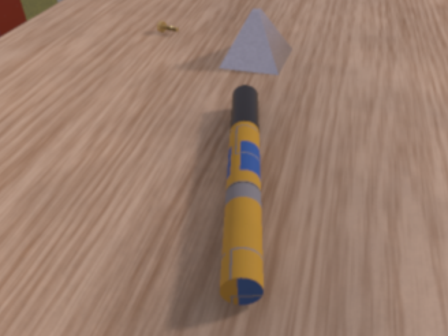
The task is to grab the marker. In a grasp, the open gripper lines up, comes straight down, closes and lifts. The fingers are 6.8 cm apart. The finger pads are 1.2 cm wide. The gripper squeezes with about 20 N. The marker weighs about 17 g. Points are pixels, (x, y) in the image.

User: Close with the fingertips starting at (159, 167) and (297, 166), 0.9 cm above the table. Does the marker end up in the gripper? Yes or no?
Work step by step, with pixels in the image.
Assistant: Way in: clear.
The fingers overlap it by 0.7 cm from their tips.
Width at the pads: 1.5 cm
Once gripped, the pads press on it about 10° from head-on.
Weight: about 17 g
Center of mass: (243, 168), 0.0 cm horizontally from the middle of where it's gripped
The pads can hold that.
Answer: Yes
